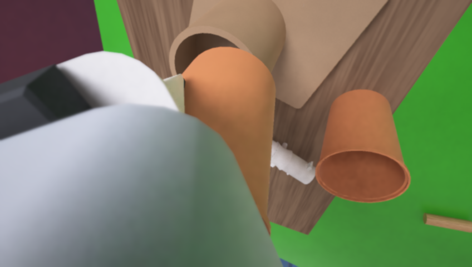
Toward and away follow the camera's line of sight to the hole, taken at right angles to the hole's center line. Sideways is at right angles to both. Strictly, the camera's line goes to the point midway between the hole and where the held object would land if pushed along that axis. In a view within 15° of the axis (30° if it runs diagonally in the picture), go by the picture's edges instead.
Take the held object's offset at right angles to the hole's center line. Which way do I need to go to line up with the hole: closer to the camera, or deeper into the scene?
Deeper into the scene.
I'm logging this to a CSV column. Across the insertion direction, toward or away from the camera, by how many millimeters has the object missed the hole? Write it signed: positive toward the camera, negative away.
11.2
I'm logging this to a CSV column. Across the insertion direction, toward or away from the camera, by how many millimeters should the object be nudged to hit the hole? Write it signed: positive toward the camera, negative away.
-11.2
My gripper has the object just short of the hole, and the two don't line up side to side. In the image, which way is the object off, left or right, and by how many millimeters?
Right, 11.6 mm
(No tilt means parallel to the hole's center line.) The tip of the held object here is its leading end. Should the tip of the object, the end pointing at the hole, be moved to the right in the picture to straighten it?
Yes
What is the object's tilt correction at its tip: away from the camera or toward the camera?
The tip needs 5° toward the camera.
